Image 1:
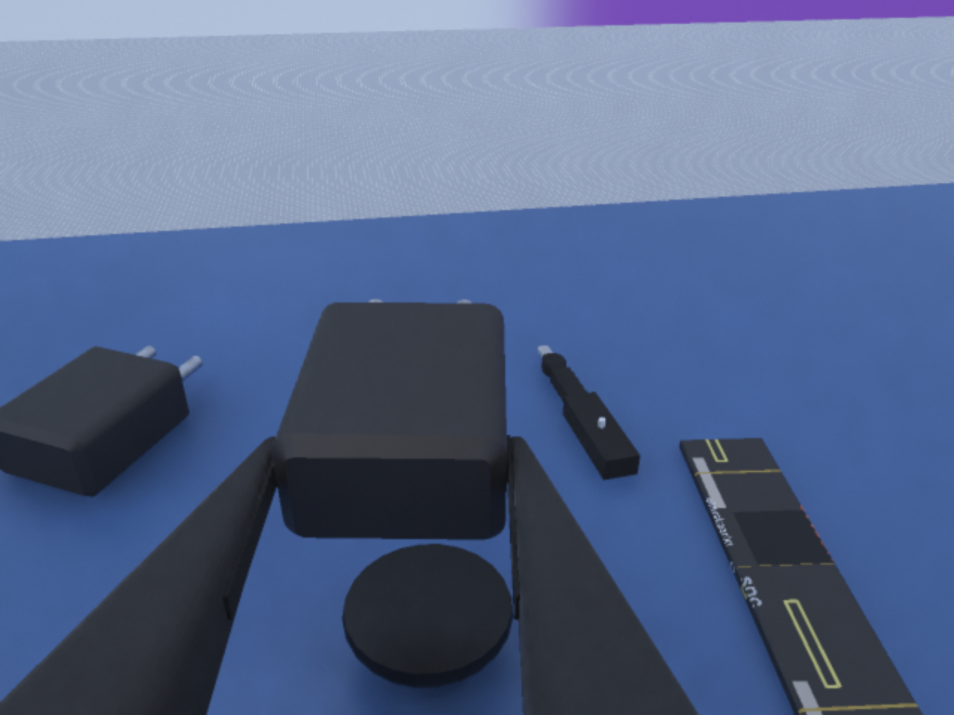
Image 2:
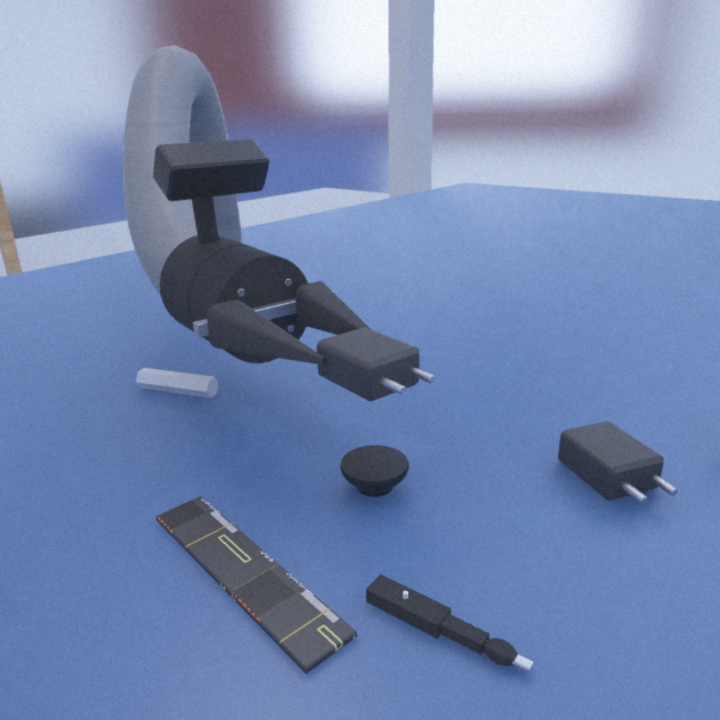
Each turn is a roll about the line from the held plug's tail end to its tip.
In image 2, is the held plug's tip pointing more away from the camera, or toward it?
Toward

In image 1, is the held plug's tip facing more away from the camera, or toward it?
Away
